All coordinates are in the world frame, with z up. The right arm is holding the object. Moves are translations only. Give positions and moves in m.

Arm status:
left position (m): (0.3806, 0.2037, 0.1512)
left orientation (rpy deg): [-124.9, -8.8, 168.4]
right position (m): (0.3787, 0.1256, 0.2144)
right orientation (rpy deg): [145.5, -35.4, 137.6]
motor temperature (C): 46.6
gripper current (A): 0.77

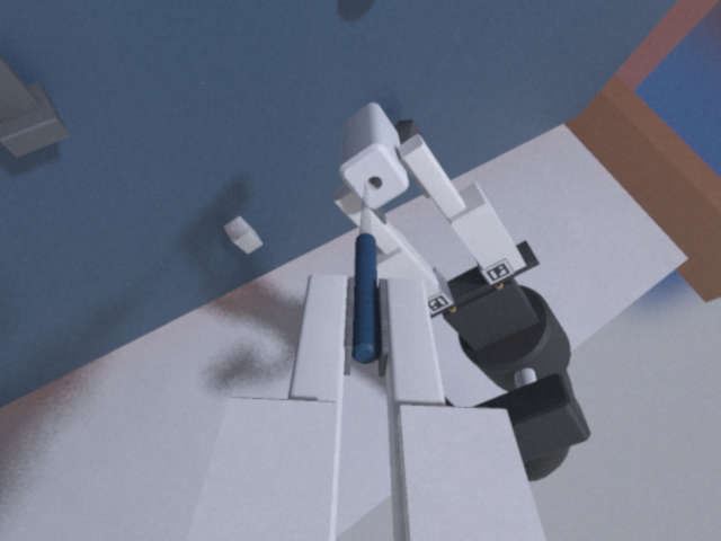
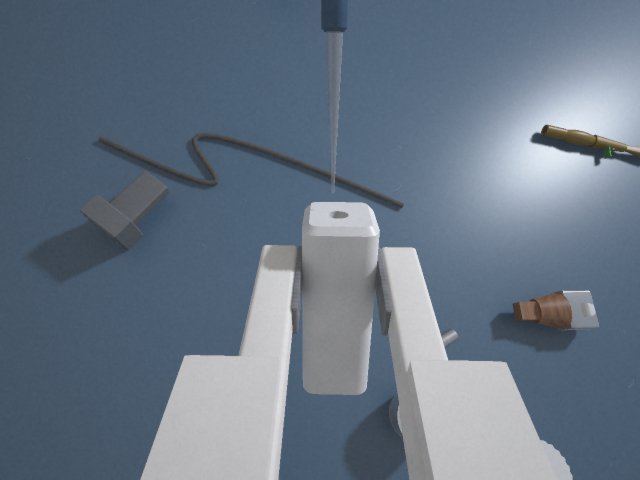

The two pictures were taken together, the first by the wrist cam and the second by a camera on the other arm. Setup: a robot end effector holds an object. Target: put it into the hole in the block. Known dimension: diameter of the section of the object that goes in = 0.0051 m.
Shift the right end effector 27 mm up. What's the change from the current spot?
(0.0000, 0.0000, 0.0270)
